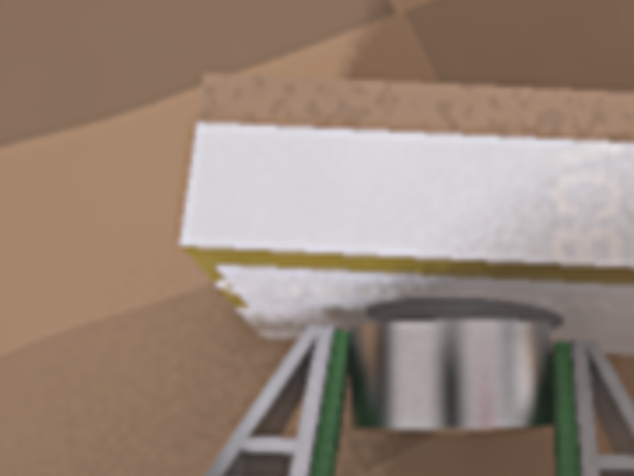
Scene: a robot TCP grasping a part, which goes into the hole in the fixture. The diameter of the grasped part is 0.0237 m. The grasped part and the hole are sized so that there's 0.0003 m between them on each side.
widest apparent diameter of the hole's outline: 198 px
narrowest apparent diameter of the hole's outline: 39 px
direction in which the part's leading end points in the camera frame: [-0.02, -0.97, 0.23]
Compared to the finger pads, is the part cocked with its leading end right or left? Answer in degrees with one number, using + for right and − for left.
-4
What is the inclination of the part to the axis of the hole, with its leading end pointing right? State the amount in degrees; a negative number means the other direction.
-4
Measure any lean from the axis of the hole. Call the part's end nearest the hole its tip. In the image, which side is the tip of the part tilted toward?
Left
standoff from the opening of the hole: 2 mm
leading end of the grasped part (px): (450, 326)
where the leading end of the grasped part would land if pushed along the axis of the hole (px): (450, 310)
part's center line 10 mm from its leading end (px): (451, 413)
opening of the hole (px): (464, 318)
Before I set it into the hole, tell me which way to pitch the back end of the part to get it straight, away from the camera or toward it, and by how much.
Toward the camera by 8°
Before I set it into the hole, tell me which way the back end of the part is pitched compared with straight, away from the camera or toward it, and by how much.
Away from the camera by 8°
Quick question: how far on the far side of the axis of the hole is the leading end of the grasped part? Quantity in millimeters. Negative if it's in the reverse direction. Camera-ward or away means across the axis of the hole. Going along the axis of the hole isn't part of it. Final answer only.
-4
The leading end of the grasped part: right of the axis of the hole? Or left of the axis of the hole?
left
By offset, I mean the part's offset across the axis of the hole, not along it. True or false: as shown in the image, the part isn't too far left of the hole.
False
